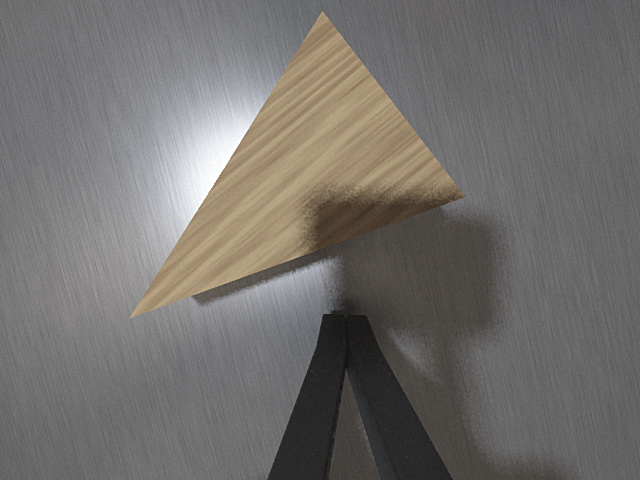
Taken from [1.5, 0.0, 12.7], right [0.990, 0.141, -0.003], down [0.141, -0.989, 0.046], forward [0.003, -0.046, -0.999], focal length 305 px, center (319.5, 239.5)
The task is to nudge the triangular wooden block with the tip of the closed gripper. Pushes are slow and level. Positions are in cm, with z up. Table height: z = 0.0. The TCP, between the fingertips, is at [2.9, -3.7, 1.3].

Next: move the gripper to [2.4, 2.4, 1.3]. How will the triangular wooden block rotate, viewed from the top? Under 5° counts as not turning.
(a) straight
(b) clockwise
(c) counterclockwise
c

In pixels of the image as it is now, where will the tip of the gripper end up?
[355, 164]

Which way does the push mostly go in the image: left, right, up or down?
up

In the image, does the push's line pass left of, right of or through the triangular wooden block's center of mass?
Right of it
